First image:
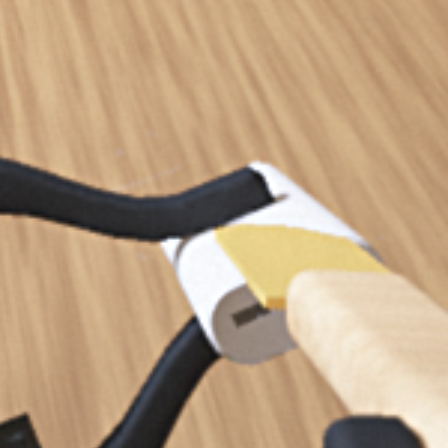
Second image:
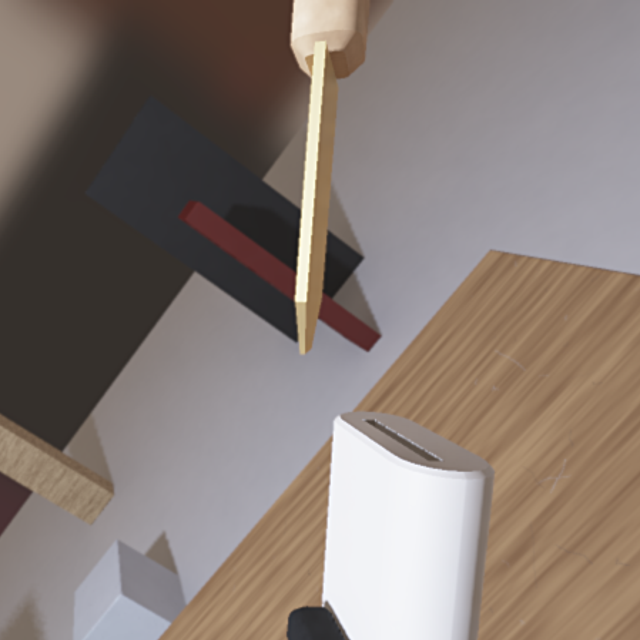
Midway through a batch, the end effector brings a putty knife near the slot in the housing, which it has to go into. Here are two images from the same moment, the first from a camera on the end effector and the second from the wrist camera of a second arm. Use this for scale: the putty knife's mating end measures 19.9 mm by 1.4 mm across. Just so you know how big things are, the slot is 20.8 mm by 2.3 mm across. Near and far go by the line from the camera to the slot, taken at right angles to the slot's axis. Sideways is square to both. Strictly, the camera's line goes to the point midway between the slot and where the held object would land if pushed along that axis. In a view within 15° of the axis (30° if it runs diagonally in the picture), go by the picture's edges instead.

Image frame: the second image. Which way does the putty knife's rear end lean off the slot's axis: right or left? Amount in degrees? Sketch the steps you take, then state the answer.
Tip at (305, 351)
50 mm back along its center line: (332, 11)
If it were straight, that would be at (325, 8)
The difference has a component of 5.8 px right
At about 7.5 px/mm, that's 5.8 / 7.5 = 0.8 mm
Its rear end leans asin(0.8 / 50) = 1° that way, so its tip points left
Answer: 1° right
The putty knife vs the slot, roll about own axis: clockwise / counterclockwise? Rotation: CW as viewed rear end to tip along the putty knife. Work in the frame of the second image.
clockwise
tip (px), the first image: (267, 226)
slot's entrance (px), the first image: (290, 296)
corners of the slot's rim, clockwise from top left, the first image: (230, 314), (345, 264), (351, 277), (236, 328)
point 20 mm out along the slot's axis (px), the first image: (320, 332)
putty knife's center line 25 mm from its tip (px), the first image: (310, 268)
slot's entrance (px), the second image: (398, 437)
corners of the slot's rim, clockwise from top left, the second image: (362, 419), (375, 419), (444, 461), (428, 460)
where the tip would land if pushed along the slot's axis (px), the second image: (301, 436)
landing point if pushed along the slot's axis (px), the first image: (251, 208)
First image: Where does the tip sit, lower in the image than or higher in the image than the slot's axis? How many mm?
14.0 mm higher
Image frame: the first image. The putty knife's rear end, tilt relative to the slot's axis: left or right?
right
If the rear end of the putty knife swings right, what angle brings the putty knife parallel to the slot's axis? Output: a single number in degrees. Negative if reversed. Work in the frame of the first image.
-2
